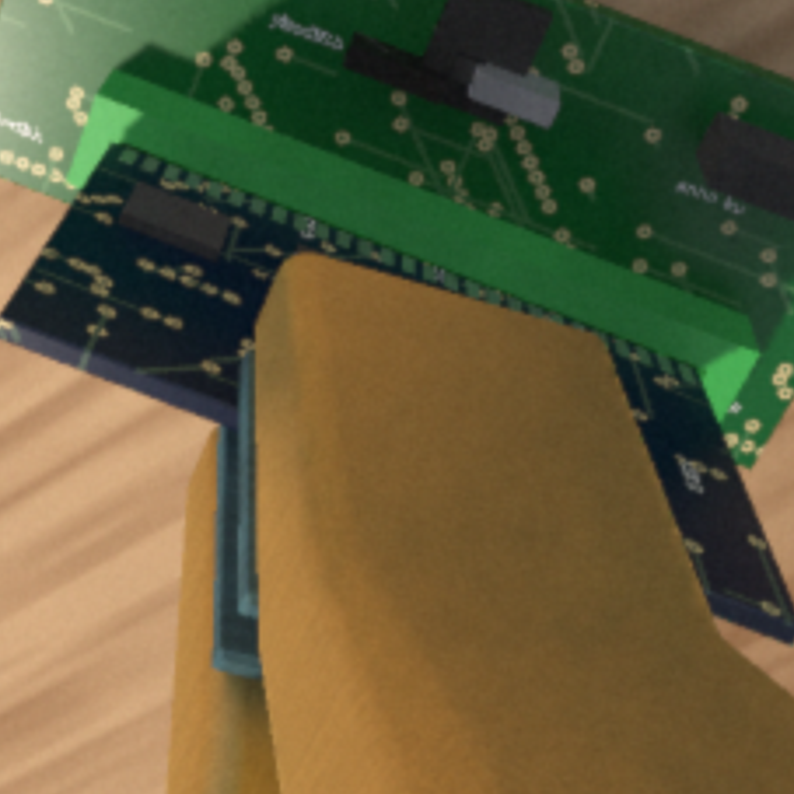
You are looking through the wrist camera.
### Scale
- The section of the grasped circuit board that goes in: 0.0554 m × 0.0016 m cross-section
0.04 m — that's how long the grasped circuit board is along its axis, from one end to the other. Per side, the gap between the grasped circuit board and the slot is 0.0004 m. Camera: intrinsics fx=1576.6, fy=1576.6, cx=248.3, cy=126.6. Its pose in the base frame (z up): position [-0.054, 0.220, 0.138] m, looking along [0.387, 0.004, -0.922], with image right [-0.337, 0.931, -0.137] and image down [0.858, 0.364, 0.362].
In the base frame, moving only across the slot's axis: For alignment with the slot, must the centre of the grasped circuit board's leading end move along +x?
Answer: Yes
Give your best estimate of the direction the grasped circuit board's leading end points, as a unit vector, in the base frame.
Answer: [0.10, 0.00, -0.99]
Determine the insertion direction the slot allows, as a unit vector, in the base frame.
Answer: [0.00, 0.00, -1.00]
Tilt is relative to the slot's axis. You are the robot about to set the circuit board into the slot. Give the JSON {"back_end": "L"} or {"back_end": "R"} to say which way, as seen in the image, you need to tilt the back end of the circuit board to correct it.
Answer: {"back_end": "L"}
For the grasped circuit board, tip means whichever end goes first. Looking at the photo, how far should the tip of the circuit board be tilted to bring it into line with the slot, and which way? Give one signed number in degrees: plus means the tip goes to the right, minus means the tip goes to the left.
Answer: 2°
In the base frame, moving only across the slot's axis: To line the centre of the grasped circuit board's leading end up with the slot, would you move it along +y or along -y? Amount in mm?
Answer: +y, 1 mm
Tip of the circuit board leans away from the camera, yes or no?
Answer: Yes
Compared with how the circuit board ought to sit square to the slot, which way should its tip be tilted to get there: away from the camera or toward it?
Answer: Toward it
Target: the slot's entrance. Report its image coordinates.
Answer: (408, 267)
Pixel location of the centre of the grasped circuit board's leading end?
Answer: (401, 262)
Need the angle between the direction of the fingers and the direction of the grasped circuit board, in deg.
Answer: 15 degrees
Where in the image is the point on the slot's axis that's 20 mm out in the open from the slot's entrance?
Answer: (397, 381)
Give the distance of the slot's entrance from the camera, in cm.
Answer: 14.2 cm
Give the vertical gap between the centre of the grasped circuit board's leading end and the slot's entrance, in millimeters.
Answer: 1 mm
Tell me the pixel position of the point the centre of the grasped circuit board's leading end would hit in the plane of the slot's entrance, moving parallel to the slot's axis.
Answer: (402, 255)
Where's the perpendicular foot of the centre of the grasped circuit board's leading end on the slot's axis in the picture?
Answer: (407, 274)
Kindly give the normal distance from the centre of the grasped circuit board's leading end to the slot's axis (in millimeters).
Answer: 1 mm
